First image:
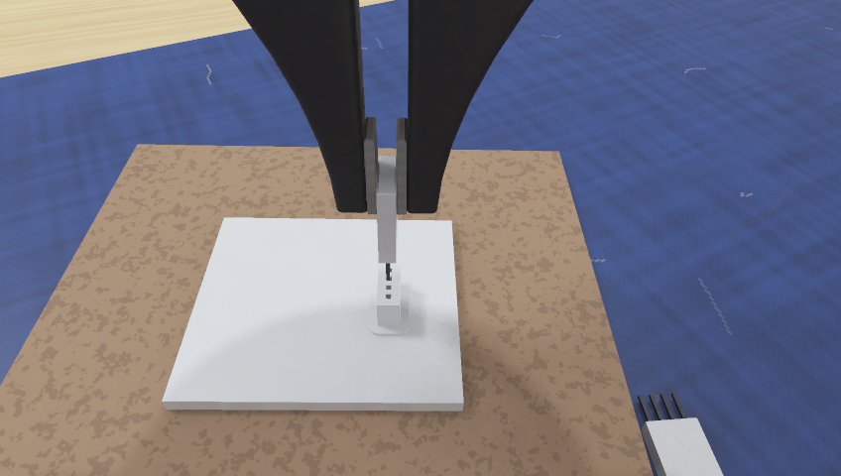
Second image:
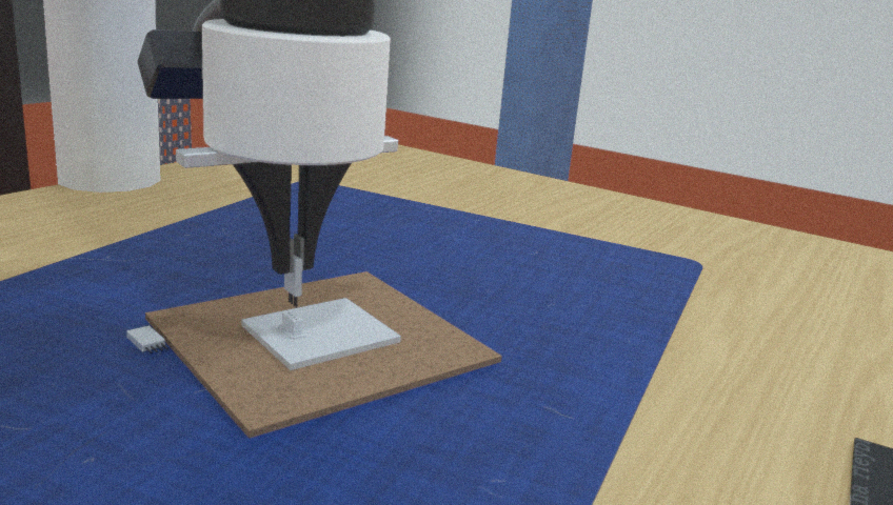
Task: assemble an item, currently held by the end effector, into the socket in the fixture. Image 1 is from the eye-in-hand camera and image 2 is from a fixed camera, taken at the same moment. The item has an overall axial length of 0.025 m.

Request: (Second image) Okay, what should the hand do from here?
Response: It's lined up and straight, so guide it straight in.
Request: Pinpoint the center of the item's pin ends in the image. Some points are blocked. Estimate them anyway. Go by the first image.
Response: [388, 264]
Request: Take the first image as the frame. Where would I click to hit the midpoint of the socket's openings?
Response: [388, 282]
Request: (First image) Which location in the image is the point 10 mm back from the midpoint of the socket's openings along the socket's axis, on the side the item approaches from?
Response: [388, 252]
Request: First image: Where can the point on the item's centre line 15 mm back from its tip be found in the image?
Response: [387, 214]
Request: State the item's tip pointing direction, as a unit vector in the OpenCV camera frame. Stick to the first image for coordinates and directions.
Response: [-0.03, 0.69, 0.72]
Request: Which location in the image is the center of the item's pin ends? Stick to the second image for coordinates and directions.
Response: [292, 304]
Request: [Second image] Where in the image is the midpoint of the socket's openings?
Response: [292, 316]
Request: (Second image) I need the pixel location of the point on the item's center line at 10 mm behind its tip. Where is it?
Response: [293, 285]
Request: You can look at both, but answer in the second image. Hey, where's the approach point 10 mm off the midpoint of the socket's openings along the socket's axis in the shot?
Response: [293, 297]
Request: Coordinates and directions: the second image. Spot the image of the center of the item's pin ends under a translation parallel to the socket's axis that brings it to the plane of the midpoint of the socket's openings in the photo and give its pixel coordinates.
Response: [292, 316]
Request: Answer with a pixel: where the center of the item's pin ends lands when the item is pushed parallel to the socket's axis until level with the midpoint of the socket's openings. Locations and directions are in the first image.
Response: [388, 282]
